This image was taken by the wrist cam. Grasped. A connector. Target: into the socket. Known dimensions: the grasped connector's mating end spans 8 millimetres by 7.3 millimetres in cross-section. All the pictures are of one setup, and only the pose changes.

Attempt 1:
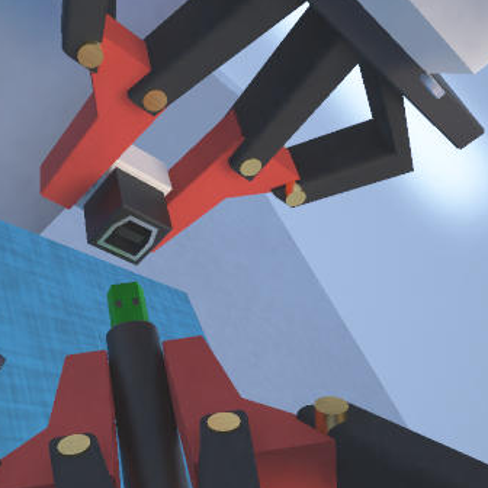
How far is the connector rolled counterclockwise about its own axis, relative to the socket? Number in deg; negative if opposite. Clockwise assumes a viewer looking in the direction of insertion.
41
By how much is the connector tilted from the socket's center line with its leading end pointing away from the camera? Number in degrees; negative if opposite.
-1
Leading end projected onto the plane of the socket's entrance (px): (122, 275)
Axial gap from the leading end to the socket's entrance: 5 mm

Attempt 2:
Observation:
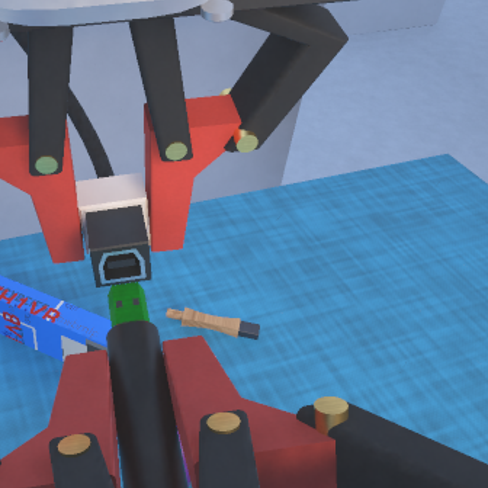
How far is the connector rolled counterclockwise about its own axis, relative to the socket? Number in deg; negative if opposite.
0
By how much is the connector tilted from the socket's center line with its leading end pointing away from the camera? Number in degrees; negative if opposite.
0
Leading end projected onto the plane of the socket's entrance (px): (121, 266)
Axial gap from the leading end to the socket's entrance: 9 mm

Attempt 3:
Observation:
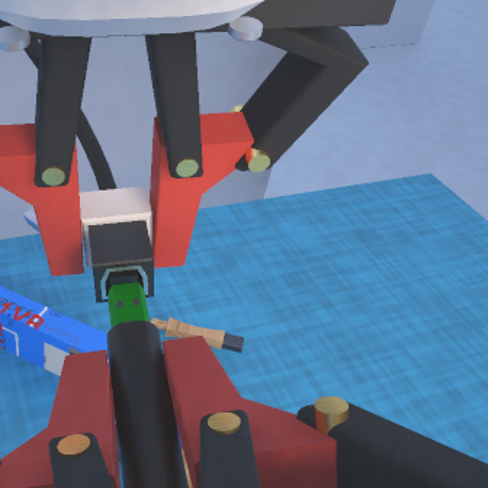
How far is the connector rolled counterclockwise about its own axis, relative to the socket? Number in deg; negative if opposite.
0
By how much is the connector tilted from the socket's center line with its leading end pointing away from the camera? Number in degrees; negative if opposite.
0
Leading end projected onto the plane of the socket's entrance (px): (124, 282)
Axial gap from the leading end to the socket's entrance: 3 mm

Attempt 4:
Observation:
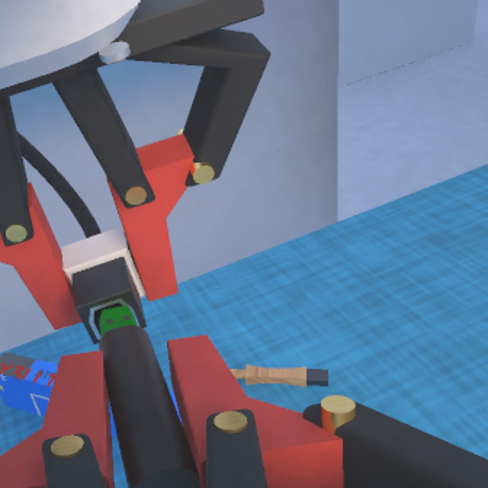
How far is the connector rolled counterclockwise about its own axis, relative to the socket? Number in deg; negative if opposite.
-12
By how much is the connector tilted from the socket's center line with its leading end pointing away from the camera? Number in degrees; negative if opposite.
12
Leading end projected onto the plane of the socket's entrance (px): (115, 313)
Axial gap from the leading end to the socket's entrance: 3 mm

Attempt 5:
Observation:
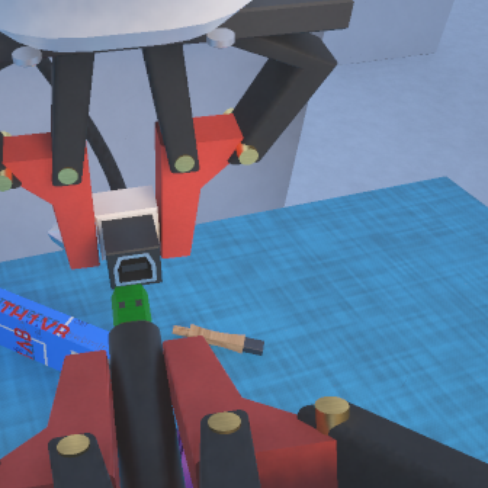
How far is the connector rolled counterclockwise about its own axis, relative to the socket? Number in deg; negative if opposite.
0
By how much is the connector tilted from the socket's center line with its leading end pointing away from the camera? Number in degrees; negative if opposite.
0
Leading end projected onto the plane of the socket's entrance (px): (121, 245)
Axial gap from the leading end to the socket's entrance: 17 mm

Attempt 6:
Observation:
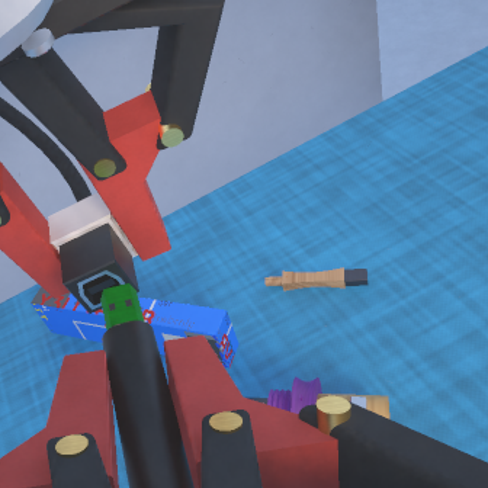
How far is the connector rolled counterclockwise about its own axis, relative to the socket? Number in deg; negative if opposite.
-17
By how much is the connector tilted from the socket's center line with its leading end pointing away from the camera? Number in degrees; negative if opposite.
1
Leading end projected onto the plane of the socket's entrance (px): (115, 277)
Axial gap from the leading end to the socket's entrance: 6 mm

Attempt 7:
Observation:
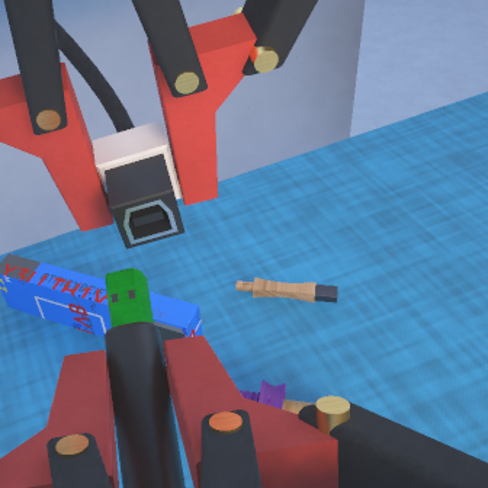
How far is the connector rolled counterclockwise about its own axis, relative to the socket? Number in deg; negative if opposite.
2
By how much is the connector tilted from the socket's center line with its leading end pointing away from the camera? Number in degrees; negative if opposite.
-22
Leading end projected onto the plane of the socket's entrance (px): (120, 249)
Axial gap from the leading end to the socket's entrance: 8 mm

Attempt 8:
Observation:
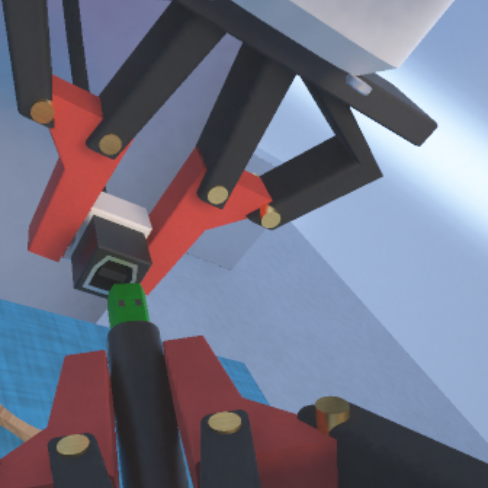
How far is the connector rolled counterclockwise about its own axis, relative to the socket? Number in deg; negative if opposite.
25
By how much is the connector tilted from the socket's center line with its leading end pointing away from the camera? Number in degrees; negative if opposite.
-10
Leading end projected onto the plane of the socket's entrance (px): (123, 283)
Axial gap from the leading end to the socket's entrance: 4 mm
